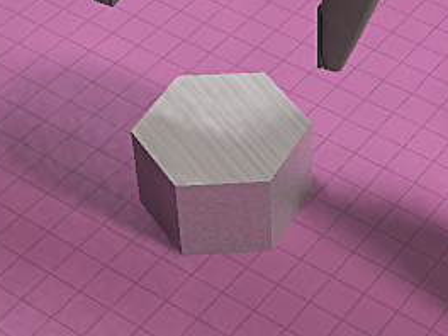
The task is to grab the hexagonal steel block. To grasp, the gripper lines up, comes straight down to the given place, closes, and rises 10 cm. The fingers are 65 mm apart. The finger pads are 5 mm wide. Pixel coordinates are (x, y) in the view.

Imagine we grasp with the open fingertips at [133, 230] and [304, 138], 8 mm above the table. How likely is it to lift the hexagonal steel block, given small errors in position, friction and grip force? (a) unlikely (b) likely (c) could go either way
b
